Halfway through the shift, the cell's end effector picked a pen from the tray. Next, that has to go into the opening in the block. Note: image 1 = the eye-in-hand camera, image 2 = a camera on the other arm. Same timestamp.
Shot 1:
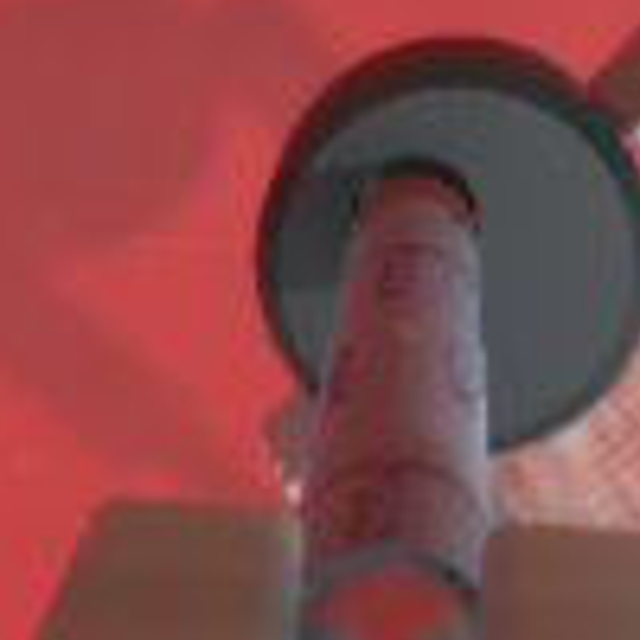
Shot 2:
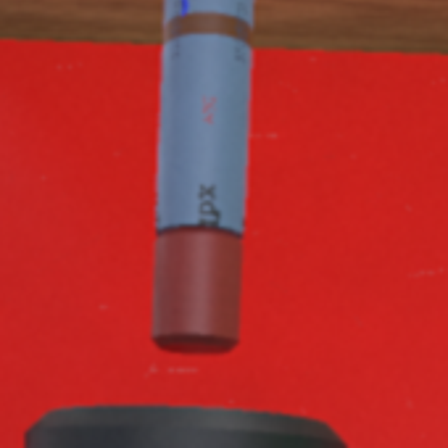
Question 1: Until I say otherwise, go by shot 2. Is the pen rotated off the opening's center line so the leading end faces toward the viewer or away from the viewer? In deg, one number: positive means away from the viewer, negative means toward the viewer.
0
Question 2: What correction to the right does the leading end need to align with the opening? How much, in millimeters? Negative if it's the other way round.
0
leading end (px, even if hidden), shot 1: [413, 235]
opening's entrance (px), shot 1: [414, 218]
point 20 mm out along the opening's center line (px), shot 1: [411, 257]
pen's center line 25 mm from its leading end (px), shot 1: [409, 288]
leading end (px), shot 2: [194, 349]
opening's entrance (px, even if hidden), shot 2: [191, 424]
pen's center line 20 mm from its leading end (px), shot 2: [201, 181]
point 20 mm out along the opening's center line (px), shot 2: [198, 256]
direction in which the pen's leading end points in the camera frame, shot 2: [-0.04, 1.00, -0.03]
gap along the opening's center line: 9 mm
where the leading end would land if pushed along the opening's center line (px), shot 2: [191, 424]
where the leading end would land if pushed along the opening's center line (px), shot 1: [414, 218]
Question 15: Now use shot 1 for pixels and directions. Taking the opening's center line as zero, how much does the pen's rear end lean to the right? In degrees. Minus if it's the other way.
0
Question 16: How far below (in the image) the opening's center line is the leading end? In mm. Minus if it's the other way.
0
